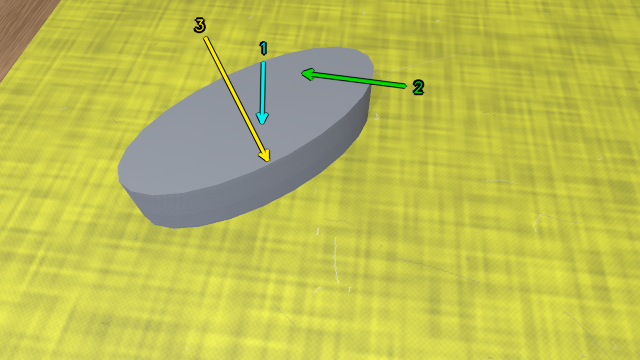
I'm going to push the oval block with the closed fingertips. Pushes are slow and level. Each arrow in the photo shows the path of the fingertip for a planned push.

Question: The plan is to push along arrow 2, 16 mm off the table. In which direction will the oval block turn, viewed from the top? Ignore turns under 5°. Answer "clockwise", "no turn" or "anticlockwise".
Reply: anticlockwise

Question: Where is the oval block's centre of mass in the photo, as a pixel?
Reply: [259, 132]
